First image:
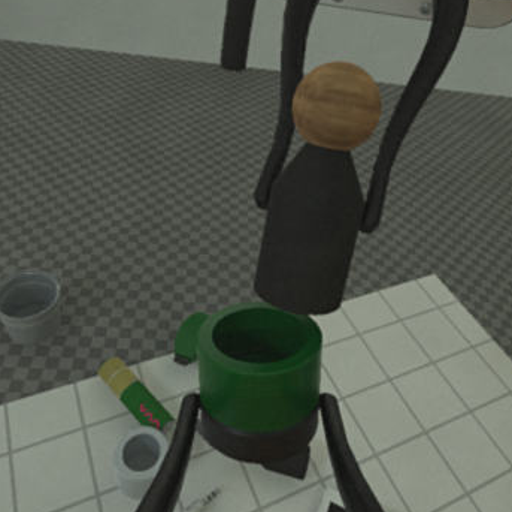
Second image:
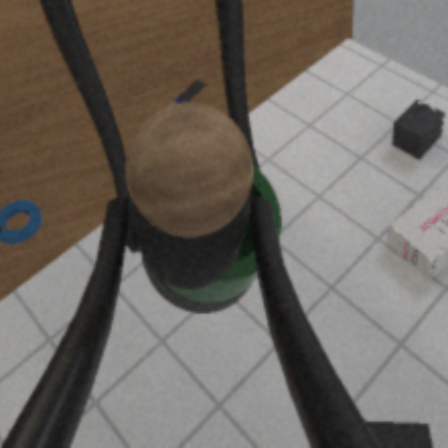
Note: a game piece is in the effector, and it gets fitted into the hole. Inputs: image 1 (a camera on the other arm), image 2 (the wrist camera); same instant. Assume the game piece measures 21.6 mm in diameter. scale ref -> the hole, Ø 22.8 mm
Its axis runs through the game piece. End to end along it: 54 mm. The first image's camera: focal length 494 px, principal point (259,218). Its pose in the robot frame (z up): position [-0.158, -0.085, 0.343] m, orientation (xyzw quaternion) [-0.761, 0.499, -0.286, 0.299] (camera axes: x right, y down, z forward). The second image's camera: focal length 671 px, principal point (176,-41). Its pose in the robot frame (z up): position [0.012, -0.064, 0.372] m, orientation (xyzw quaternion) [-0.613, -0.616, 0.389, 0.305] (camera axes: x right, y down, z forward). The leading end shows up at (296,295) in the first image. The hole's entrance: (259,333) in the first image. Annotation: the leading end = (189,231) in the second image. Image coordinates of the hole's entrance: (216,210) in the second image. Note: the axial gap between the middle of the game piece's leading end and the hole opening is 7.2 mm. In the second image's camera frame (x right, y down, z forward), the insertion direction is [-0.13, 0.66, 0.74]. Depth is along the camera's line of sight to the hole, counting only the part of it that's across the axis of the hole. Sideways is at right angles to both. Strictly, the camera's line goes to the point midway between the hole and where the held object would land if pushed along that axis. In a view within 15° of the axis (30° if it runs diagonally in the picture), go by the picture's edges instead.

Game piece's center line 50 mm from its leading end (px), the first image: (341,83)
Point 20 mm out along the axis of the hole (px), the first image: (259,256)
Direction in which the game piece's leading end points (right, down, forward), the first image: [-0.17, 0.95, 0.26]
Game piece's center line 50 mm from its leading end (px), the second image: (189,157)
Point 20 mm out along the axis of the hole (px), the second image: (233,173)
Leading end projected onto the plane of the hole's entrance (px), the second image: (184,243)
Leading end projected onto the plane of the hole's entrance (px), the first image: (296,320)

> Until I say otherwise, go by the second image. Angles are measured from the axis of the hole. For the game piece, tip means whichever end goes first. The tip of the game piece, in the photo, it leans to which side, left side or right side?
right

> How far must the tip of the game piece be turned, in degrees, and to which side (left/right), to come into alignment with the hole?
4 degrees, left

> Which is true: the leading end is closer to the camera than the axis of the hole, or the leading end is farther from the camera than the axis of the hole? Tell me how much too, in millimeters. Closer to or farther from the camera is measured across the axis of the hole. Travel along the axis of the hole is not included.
Closer, 9.8 mm

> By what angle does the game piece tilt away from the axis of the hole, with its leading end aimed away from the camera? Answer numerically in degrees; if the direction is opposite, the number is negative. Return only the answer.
11

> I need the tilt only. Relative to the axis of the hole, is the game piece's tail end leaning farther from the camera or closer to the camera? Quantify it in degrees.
Closer, 11°

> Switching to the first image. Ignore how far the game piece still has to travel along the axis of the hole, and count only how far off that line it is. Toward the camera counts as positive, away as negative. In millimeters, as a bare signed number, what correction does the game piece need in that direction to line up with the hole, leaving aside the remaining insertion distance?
5.7
